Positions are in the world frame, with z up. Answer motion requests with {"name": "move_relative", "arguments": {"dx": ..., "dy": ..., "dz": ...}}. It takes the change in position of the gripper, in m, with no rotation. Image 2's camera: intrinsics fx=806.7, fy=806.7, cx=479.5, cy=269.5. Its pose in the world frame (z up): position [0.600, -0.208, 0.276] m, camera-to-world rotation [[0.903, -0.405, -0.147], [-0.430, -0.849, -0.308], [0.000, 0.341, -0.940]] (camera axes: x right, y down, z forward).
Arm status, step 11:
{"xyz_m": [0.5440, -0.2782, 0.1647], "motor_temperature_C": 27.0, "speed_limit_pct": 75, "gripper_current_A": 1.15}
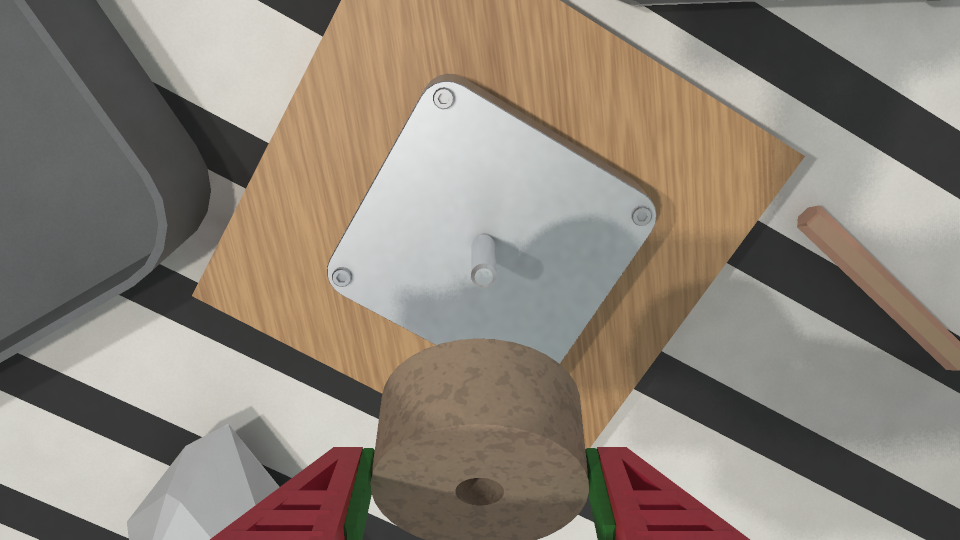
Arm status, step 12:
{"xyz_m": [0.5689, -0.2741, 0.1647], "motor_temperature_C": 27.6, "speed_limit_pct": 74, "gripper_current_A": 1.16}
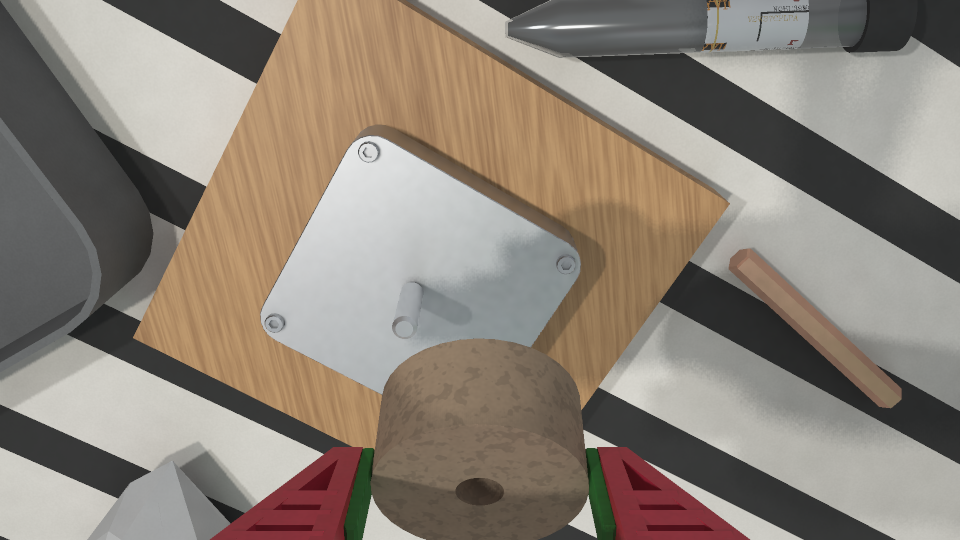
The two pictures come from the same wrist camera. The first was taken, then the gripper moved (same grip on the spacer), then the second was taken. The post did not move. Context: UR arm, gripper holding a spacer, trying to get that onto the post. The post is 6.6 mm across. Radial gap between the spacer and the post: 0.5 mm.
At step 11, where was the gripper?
[0.5440, -0.2782, 0.1647]

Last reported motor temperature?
27.6 C

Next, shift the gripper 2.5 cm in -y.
{"name": "move_relative", "arguments": {"dx": 0.0000, "dy": -0.0250, "dz": 0.0000}}
